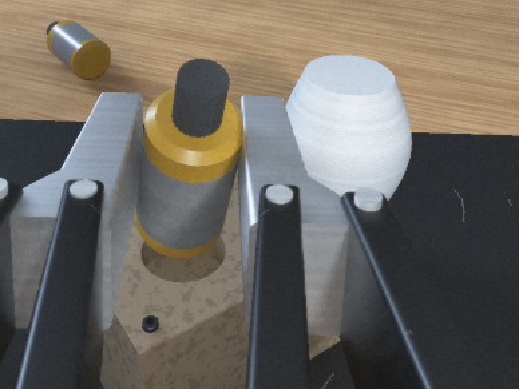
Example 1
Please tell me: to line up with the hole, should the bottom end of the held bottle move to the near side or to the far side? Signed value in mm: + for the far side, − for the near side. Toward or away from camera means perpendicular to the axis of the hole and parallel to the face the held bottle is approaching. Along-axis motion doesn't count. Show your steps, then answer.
Lower end at x=179, y=220, hole at x=183, y=249
Gap along the axis ≈ 18.8 mm
Pushed straight in, it lands at x=179, y=282
Its miss has a component of 32.8 px to the near side
Scale that way ≈ 2.82 px/mm
Offset = 32.8 / 2.82 = 11.6 mm
Answer: 11.6
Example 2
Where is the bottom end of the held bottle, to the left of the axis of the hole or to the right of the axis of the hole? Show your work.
Lower end at x=179, y=220, hole at x=183, y=249
Gap along the axis ≈ 18.8 mm
Pushed straight in, it lands at x=179, y=282
Its miss has a component of 3.8 px left
Scale that way ≈ 3.81 px/mm
Offset = 3.8 / 3.81 = 1.0 mm
Answer: Left
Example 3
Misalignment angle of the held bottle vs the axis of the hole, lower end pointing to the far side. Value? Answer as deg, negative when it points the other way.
19
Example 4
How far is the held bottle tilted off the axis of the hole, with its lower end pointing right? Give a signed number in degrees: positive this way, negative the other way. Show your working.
Lower end at x=179, y=220
50 mm back along its center line: x=203, y=78
If it were straight, that would be at x=178, y=32
The difference has a component of 23.7 px right
At about 4.67 px/mm, that's 23.7 / 4.67 = 5.1 mm
Its top leans asin(5.1 / 50) = 6° that way, so its lower end points left
Answer: -6
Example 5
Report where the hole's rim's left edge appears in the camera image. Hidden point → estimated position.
x=140, y=251
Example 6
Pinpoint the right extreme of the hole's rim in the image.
x=225, y=248
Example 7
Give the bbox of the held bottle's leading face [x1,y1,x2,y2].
[143, 188, 214, 254]
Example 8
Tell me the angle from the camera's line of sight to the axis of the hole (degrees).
49°
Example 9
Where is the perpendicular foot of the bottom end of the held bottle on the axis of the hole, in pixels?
x=183, y=190
